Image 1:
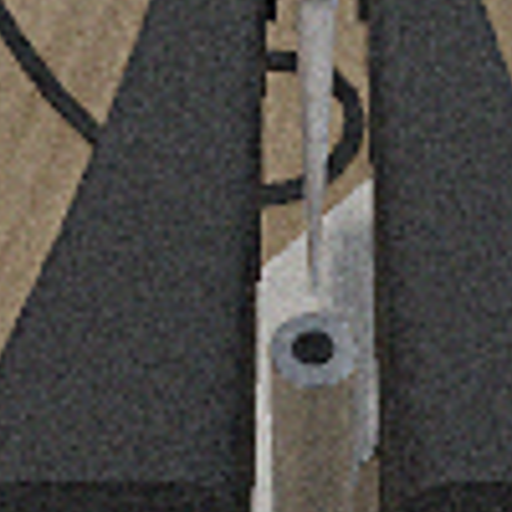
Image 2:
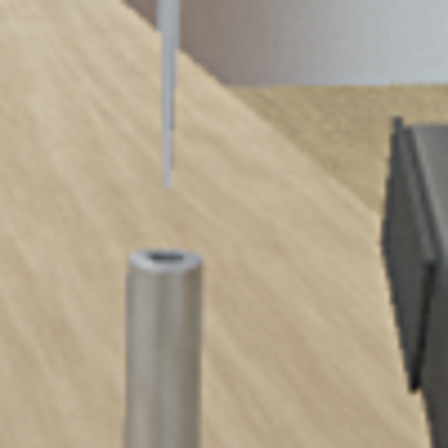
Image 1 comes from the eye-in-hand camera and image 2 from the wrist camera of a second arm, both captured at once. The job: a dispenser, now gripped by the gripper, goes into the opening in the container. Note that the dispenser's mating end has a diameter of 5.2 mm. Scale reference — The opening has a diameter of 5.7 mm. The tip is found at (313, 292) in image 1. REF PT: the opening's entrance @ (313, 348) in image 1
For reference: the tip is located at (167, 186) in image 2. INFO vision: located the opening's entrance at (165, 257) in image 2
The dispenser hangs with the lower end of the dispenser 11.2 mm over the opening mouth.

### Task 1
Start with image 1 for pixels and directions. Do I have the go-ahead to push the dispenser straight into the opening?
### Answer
Yes. It's lined up and straight, so guide it straight in.
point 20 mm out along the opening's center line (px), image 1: (313, 247)
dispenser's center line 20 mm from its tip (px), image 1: (314, 186)
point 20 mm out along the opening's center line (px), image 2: (168, 129)
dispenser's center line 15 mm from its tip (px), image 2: (168, 88)
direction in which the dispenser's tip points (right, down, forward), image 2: [-0.01, 0.99, 0.17]
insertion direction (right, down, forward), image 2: [-0.01, 0.99, 0.17]
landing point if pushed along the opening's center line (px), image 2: (165, 257)
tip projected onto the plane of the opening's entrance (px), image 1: (313, 347)
